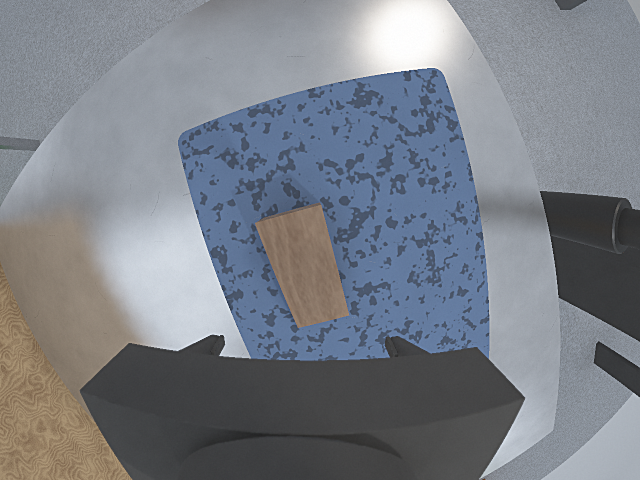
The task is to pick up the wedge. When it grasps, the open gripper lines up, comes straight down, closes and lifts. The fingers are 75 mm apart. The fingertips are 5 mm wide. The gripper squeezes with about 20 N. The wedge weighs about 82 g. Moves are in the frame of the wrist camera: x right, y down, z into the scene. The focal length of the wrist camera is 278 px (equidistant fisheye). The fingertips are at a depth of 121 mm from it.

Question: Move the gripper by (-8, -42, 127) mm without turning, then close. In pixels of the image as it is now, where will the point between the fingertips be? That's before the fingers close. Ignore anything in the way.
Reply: (303, 246)

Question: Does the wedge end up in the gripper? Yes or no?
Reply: Yes

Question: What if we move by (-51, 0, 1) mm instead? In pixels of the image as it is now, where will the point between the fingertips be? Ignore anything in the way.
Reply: (200, 336)

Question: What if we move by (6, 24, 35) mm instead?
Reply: (318, 358)
